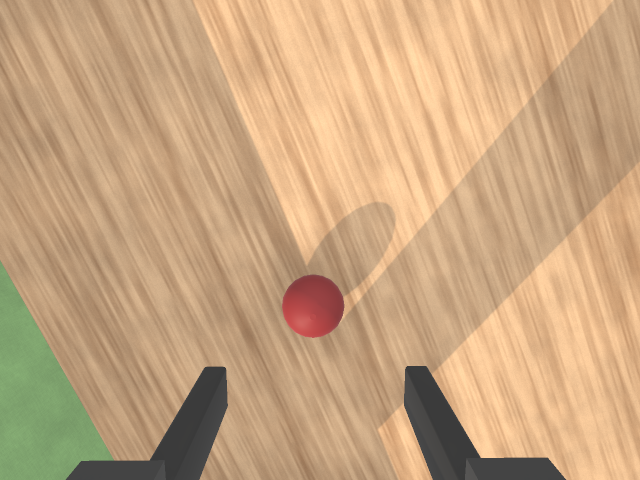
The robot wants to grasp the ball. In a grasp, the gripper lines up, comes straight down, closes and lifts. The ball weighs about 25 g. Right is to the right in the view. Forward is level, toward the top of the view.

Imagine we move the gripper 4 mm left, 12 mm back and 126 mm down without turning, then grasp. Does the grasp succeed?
Yes.
